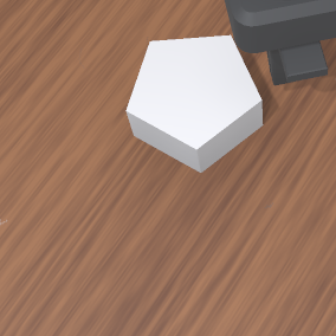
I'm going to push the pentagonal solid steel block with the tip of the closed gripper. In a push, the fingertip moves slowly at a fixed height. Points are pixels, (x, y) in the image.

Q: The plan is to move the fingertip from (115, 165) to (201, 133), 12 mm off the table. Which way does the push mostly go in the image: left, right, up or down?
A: right

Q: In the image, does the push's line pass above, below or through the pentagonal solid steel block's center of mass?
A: Below it

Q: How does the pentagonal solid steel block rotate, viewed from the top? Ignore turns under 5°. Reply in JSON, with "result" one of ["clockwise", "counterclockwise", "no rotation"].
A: {"result": "counterclockwise"}
